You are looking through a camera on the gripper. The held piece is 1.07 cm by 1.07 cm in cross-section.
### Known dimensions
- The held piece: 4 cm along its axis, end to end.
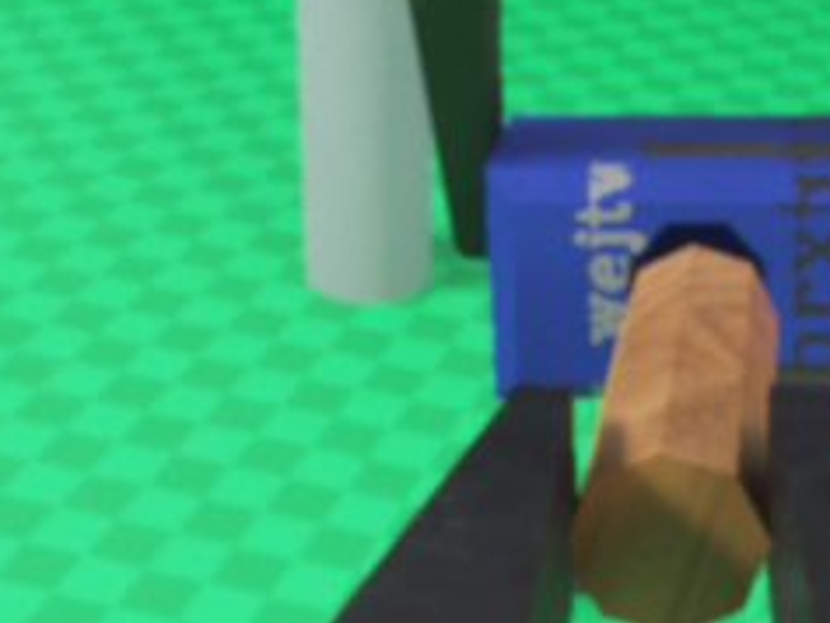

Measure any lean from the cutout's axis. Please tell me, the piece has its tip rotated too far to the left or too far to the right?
Too far to the right.
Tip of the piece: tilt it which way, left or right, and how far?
2° to the left
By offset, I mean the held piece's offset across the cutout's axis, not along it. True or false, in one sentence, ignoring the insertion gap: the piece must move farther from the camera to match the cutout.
True, it must move farther from the camera.
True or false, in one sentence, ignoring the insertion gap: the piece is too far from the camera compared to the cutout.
False, it is not too far from the camera.
